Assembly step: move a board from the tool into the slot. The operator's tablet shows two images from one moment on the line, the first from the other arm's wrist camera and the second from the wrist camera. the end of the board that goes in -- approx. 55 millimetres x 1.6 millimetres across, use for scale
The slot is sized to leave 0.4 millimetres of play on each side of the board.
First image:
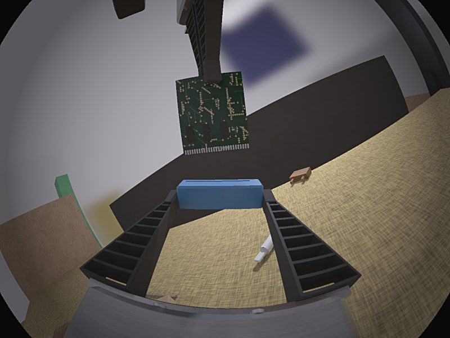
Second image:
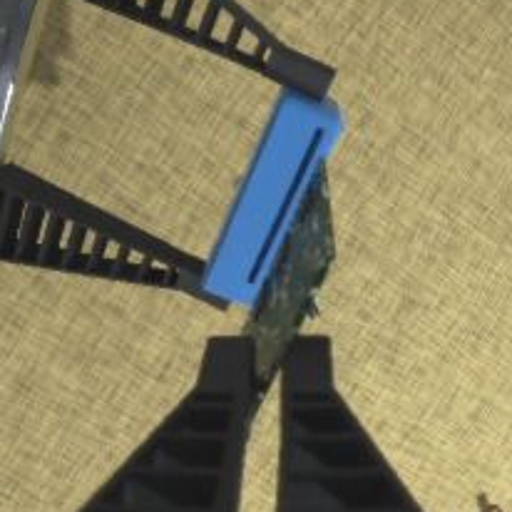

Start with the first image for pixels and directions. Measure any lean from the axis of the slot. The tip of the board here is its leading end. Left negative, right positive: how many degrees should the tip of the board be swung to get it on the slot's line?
-5°
